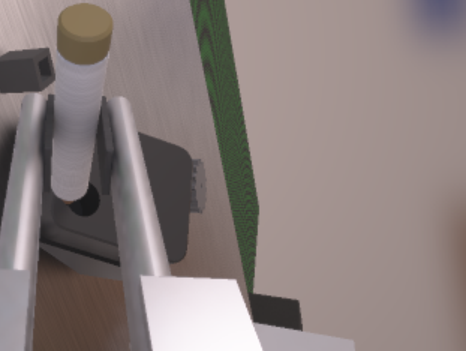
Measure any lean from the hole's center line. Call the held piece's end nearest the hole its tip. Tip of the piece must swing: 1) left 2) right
1
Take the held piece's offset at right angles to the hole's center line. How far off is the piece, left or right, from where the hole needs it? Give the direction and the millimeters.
7.8 mm left
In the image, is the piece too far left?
Yes
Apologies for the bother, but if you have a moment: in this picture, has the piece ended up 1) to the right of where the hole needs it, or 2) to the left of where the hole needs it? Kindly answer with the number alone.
2
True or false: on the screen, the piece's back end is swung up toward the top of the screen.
True
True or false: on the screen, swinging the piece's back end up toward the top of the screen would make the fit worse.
True
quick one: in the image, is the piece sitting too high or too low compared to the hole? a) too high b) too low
b
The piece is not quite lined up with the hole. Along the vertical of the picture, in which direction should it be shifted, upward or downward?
Upward
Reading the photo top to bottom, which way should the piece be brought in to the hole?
Toward the top
